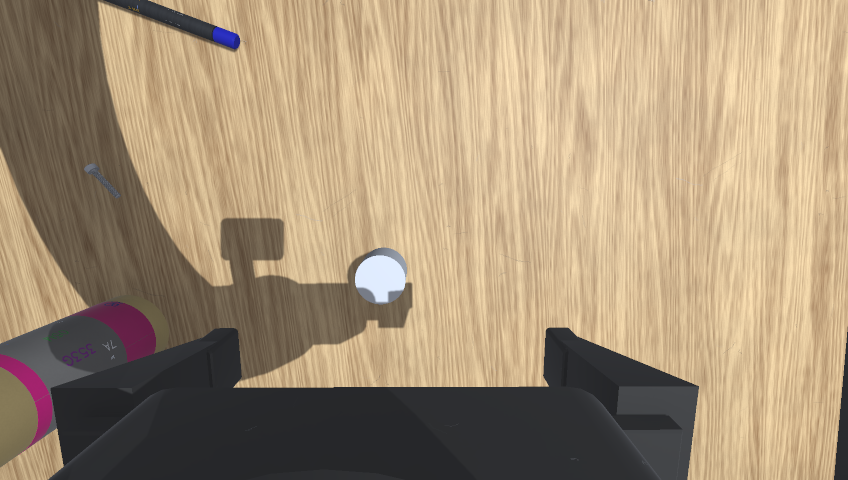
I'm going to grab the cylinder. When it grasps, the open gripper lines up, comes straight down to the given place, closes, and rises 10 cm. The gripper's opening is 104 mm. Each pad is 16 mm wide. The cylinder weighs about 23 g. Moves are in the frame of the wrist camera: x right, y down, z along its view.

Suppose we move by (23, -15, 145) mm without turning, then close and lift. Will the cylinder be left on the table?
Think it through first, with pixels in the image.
Open fingertips: (368, 274) and (514, 273)
Their height above the table: 14 mm
Way in: a finger hits the cylinder at (357, 290).
Answer: Yes.

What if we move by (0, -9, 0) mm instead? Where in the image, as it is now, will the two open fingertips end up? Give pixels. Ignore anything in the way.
(240, 326) and (544, 326)

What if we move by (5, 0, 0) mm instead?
(253, 354) and (557, 353)

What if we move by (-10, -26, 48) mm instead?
(266, 268) and (490, 268)

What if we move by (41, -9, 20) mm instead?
(369, 316) and (632, 316)

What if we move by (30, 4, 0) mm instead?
(329, 366) and (632, 365)

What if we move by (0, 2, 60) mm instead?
(296, 322) and (507, 322)

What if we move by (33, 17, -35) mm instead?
(305, 458) and (714, 457)
